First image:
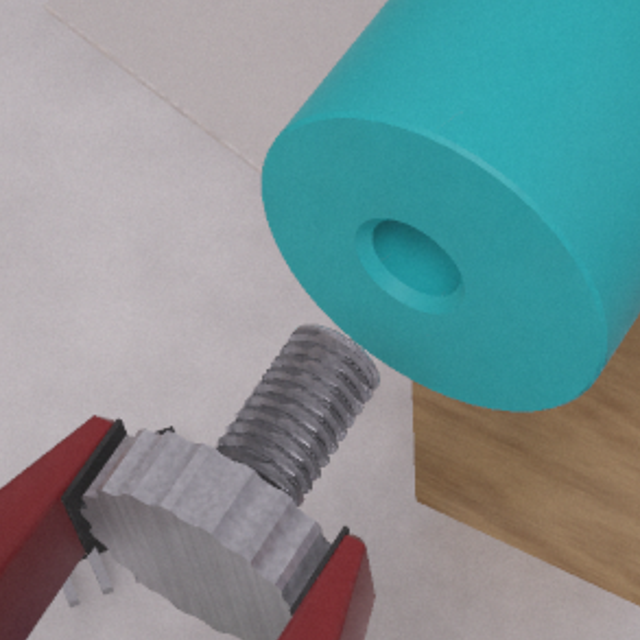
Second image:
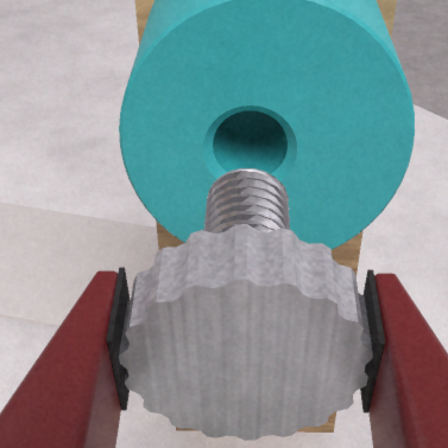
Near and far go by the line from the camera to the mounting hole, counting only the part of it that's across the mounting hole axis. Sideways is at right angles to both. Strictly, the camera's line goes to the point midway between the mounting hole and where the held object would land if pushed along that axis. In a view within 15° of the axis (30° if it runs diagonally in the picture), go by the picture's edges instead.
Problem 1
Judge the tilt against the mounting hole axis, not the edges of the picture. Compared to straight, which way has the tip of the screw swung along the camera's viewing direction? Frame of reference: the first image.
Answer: Toward the camera
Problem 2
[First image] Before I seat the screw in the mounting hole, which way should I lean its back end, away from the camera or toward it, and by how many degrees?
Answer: Toward the camera, by 4.8 degrees.
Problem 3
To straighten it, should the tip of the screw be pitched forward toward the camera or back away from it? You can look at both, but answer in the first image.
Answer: The tip should be pitched back away from the camera.
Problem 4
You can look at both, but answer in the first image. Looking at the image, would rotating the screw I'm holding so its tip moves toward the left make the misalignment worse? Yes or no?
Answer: Yes
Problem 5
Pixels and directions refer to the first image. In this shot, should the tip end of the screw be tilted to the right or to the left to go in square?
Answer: It should be tilted to the right.
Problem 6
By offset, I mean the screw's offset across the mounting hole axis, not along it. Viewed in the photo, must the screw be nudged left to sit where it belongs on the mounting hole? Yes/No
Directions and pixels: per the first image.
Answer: No
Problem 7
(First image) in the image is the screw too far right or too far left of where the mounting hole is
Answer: too far left
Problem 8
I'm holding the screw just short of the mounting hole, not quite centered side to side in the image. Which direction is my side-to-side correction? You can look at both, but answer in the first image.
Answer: Rightward.
